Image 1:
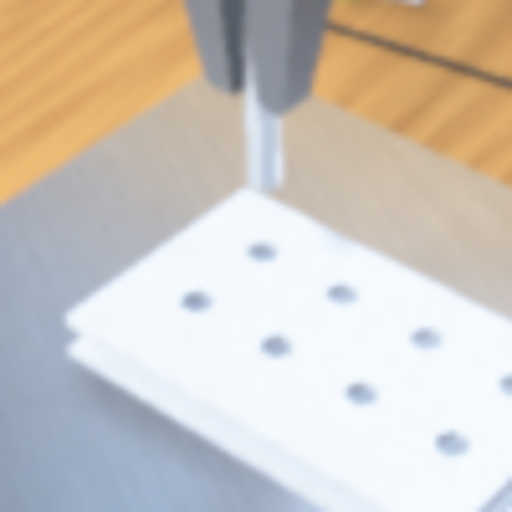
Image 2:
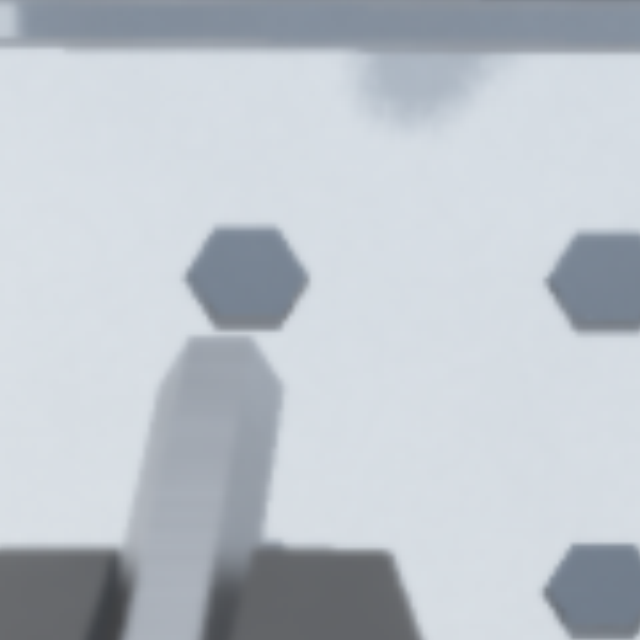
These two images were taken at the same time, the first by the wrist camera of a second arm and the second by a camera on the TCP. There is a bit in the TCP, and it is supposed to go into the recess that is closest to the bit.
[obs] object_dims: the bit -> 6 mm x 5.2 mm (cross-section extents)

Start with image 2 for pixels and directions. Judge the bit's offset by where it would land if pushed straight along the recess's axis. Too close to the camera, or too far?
Too close.
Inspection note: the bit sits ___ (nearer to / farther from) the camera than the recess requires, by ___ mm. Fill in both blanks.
Nearer to, 1.0 mm
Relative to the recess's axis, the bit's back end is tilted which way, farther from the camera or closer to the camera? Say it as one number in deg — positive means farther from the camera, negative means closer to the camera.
0
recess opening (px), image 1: [263, 252]
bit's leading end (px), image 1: [264, 183]
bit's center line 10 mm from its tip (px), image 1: [263, 137]
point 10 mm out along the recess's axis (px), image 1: [261, 208]
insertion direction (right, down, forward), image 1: [0.03, 0.74, 0.67]
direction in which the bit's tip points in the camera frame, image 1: [0.02, 0.74, 0.68]
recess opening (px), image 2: [247, 279]
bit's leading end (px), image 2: [222, 384]
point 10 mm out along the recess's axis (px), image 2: [231, 358]
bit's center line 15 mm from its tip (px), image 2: [195, 528]
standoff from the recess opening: 15.1 mm
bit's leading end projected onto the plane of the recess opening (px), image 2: [246, 261]
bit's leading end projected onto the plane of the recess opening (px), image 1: [266, 249]
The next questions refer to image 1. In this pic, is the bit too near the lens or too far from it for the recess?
Too far
